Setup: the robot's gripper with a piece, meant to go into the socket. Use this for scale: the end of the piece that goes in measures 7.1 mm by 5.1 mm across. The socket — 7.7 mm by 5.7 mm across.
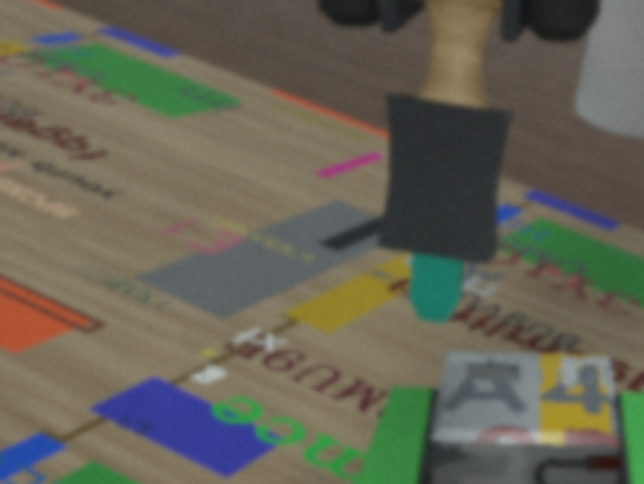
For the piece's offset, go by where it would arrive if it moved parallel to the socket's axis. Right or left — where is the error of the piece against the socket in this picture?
Left
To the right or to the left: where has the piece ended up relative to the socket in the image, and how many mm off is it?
To the left, 8.9 mm
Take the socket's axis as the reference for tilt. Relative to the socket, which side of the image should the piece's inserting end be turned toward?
Right
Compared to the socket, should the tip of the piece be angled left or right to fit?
Right.
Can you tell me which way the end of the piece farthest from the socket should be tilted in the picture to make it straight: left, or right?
Left
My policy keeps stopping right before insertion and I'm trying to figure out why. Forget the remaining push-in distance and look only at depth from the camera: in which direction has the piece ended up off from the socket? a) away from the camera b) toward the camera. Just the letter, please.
a
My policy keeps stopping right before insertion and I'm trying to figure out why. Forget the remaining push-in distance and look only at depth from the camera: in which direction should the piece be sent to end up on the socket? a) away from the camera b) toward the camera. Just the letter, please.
b
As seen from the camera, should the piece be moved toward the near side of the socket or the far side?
near
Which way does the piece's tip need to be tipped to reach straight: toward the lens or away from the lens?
Away from the lens, by 13°.
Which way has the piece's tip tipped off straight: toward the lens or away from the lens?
Toward the lens, by 13°.
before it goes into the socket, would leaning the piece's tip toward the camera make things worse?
yes
